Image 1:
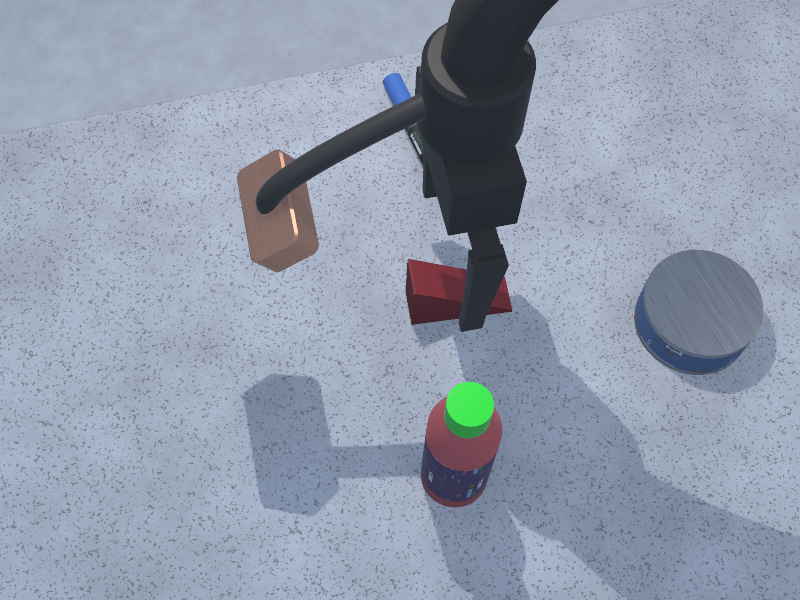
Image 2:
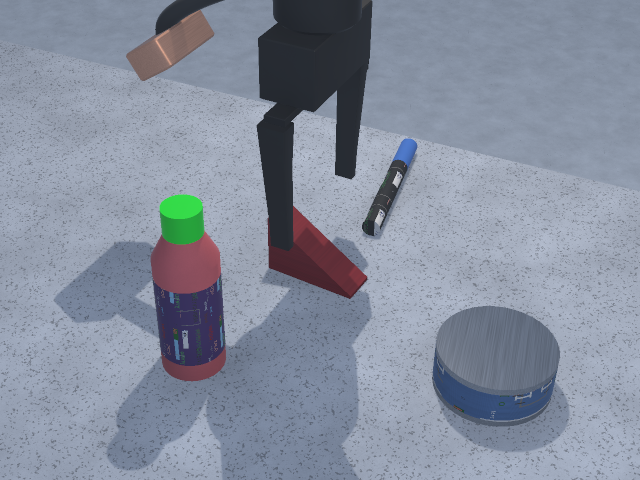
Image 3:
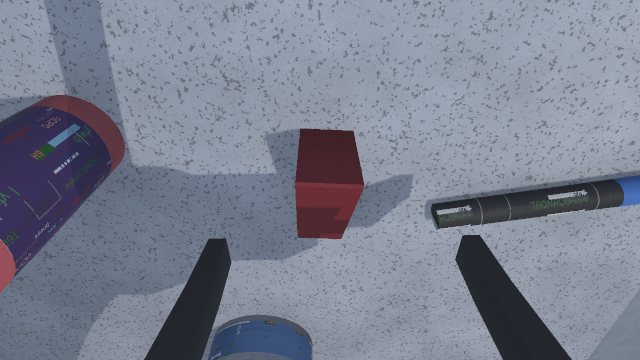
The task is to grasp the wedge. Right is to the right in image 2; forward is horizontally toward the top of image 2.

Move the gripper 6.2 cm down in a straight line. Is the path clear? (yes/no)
no
